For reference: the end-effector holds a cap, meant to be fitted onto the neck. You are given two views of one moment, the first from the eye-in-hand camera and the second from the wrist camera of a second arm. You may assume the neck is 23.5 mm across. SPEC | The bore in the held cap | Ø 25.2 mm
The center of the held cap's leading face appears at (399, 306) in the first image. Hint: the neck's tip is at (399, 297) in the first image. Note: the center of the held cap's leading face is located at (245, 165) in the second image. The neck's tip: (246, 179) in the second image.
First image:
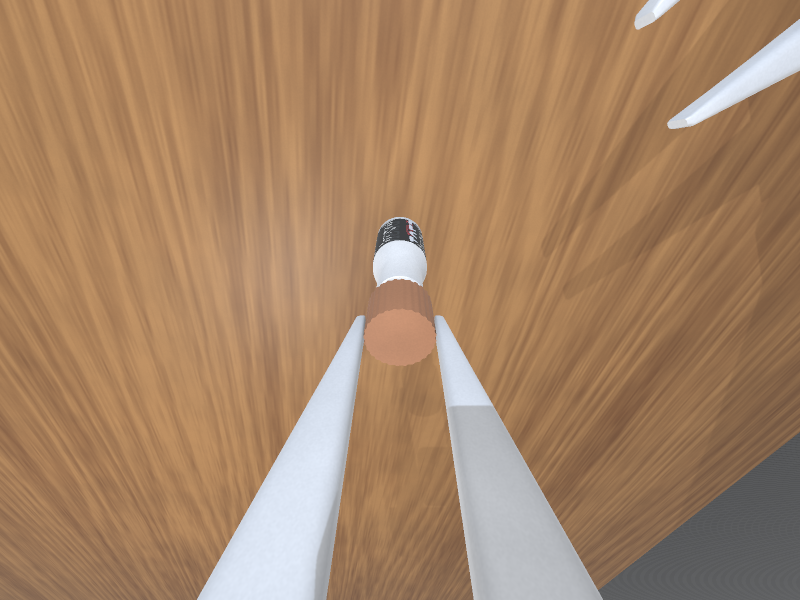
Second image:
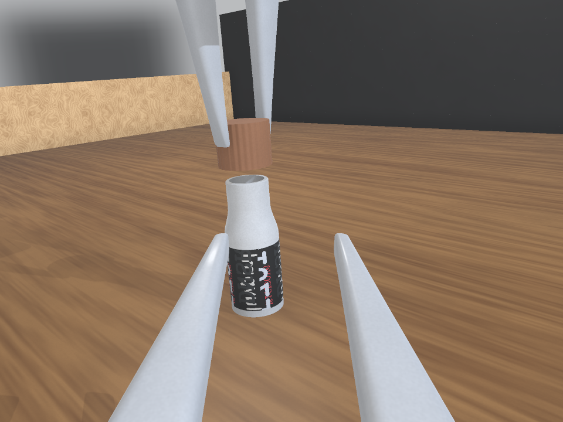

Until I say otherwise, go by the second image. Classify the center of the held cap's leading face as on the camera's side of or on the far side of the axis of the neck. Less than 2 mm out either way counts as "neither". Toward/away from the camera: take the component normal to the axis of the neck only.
neither
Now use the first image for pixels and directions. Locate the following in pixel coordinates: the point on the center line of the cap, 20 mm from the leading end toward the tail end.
(399, 333)
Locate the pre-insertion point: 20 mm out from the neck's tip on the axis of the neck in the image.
(399, 322)
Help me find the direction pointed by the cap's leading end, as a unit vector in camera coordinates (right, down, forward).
[0.00, -0.53, 0.85]
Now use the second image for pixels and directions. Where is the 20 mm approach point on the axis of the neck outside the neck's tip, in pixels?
(243, 142)
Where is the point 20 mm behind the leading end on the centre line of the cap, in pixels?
(242, 128)
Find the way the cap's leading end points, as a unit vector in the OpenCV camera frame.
[0.07, 0.95, 0.29]
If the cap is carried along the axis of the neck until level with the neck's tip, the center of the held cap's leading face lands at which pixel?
(246, 179)
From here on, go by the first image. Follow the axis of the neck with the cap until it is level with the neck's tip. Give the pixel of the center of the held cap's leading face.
(399, 297)
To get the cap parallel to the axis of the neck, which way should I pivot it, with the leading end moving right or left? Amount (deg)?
0°
